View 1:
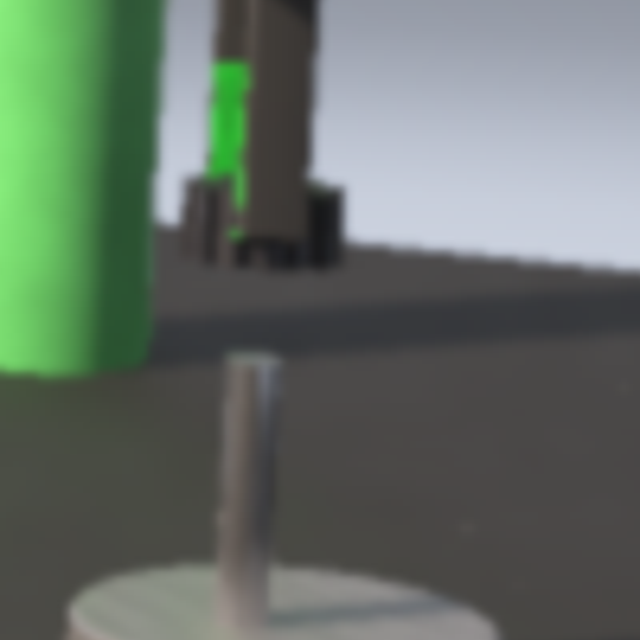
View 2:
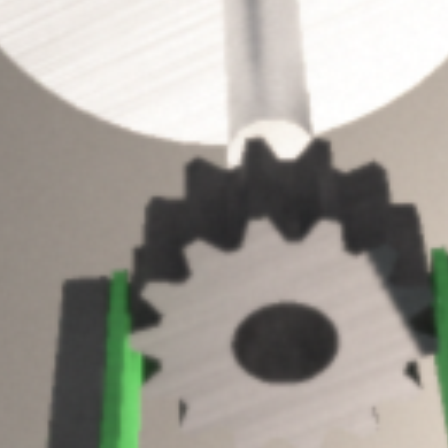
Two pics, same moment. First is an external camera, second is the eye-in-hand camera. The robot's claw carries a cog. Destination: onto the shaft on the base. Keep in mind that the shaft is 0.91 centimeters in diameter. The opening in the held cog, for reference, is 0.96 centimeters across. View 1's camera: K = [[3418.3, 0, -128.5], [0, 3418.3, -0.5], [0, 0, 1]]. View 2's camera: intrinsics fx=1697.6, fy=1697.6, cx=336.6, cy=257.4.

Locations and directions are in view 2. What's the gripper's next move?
It's lined up and straight, so push it straight on.

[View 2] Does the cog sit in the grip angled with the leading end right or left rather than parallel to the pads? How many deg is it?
0 degrees
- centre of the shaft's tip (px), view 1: (254, 359)
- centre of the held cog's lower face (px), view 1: (260, 259)
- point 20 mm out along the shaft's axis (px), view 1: (261, 242)
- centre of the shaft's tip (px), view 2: (272, 157)
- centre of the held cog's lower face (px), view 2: (280, 257)
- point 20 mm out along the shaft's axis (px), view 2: (281, 275)
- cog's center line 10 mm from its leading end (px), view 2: (284, 324)
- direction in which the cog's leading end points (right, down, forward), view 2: [-0.07, -0.60, 0.80]
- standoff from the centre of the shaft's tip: 17 mm
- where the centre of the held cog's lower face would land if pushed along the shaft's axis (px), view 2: (272, 157)
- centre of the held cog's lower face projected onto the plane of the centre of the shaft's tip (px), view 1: (254, 359)
